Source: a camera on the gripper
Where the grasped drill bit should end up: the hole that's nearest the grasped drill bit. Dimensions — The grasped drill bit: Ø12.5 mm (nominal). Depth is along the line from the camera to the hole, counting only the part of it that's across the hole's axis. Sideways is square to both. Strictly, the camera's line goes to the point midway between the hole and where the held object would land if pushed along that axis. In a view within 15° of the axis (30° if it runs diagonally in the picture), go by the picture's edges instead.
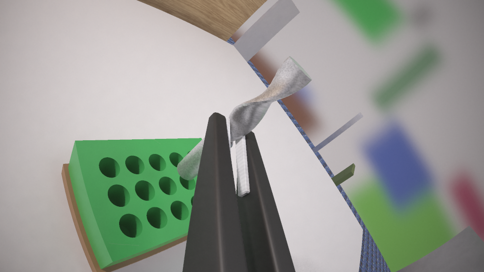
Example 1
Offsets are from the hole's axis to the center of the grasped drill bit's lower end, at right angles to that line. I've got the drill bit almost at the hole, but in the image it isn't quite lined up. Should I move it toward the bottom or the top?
top
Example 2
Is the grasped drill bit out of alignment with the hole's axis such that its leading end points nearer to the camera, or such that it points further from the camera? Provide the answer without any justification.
further
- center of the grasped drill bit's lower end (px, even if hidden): (185, 171)
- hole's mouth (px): (167, 185)
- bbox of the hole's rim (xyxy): [158, 176, 176, 195]
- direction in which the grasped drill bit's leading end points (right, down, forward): [-0.64, 0.54, 0.55]
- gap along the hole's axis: 21.4 mm
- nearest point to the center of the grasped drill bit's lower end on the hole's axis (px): (185, 169)
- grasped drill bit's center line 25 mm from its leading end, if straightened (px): (211, 147)
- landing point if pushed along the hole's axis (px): (168, 187)
